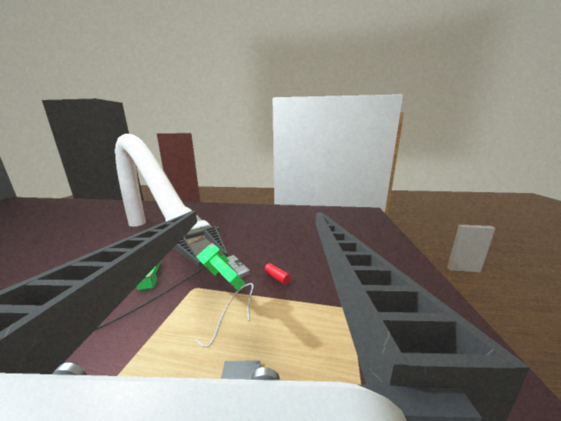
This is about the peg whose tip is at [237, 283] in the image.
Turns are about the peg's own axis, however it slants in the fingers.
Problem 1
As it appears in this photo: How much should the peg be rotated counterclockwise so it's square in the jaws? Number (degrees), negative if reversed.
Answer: -29

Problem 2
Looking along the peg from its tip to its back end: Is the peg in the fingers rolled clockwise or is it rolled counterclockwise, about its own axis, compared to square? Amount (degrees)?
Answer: 29° counterclockwise
